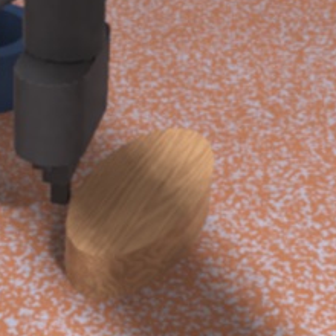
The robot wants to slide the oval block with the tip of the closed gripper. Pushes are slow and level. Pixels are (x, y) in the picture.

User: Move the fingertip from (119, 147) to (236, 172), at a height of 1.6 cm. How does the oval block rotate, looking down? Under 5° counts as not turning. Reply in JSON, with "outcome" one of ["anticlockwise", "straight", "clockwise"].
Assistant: {"outcome": "clockwise"}
